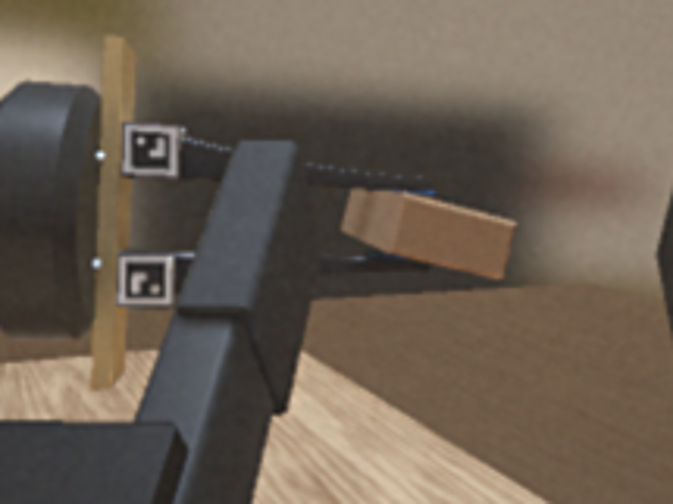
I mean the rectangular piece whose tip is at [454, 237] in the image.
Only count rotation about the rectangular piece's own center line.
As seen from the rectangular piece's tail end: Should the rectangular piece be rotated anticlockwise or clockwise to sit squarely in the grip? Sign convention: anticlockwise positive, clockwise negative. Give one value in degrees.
-12

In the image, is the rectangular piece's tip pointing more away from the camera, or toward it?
Toward

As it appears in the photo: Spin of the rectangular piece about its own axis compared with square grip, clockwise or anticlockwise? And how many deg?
12° clockwise
